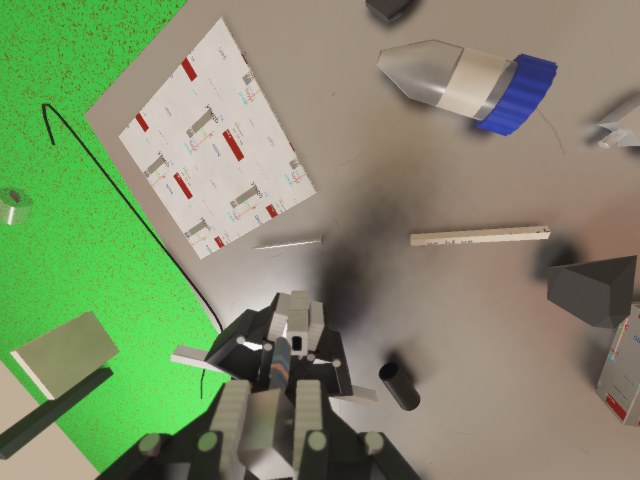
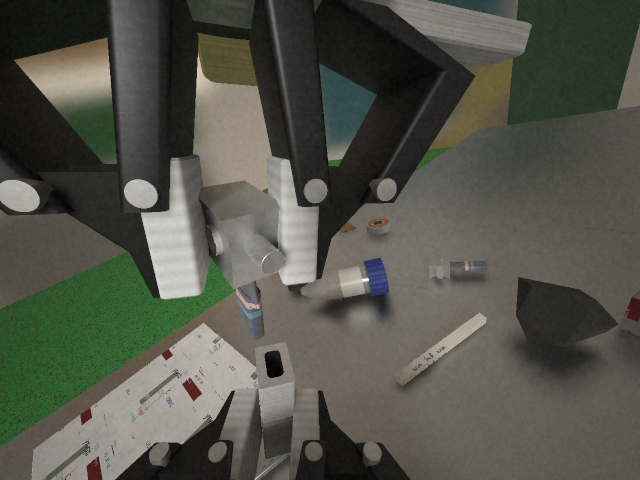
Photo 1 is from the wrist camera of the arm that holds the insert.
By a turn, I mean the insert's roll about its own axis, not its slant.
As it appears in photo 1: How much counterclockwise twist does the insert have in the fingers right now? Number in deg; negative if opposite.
+21
